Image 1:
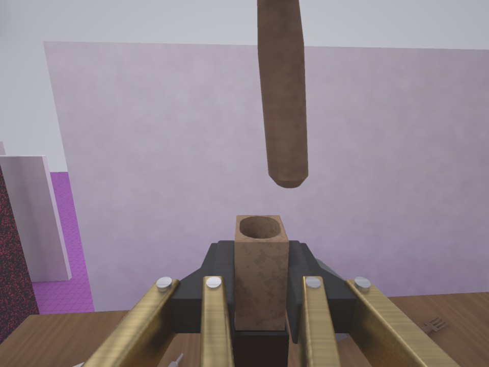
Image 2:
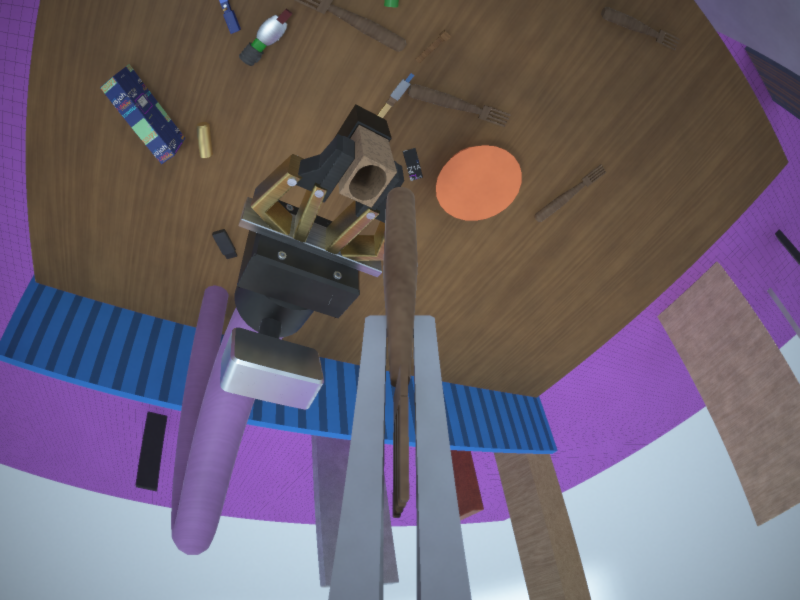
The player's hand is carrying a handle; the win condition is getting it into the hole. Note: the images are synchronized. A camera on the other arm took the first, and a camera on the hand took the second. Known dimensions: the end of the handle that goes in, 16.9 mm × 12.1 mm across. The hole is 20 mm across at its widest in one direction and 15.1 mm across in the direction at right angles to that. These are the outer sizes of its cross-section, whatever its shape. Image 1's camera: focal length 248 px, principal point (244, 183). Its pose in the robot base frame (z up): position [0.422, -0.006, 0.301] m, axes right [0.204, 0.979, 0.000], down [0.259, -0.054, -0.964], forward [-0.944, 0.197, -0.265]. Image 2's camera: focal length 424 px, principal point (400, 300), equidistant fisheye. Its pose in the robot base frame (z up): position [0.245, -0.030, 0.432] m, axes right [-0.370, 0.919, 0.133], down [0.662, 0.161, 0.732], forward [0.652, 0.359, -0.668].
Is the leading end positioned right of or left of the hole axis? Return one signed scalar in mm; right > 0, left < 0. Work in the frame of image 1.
10.3
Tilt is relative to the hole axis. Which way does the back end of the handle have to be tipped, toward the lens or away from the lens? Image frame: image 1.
Away from the lens
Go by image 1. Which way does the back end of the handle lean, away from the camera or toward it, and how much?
Toward the camera, 5 degrees.
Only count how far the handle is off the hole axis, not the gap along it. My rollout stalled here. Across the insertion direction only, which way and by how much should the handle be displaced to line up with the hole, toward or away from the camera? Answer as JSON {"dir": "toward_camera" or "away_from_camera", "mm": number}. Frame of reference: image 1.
{"dir": "toward_camera", "mm": 8.4}
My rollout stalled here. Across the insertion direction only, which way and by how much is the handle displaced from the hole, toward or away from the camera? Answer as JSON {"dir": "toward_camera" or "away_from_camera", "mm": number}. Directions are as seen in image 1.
{"dir": "away_from_camera", "mm": 8.4}
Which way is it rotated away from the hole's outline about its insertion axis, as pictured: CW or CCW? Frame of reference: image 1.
CCW
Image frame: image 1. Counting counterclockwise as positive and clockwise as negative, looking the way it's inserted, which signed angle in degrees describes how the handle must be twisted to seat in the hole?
-27°
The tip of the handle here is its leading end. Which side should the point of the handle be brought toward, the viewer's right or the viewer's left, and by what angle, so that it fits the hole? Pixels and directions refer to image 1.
The viewer's left, 6°
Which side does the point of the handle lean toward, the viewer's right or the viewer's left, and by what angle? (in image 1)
The viewer's right, 6°
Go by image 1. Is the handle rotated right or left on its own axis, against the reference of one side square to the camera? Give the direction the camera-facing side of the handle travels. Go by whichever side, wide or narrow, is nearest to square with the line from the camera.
right
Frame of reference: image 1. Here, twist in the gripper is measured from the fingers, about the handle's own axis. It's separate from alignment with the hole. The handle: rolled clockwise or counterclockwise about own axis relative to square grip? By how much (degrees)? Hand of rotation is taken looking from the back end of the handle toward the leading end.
6° clockwise
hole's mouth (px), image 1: (259, 226)
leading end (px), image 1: (288, 184)
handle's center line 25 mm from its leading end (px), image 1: (284, 117)
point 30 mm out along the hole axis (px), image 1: (261, 145)
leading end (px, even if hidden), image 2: (400, 198)
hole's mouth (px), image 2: (367, 183)
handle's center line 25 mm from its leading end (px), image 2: (400, 232)
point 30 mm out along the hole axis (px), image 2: (373, 220)
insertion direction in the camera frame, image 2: [-0.14, -0.73, 0.67]
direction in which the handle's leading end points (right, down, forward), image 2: [0.00, -0.73, 0.68]
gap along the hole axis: 14.4 mm
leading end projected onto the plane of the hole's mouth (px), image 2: (395, 181)
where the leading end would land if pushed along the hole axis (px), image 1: (286, 218)
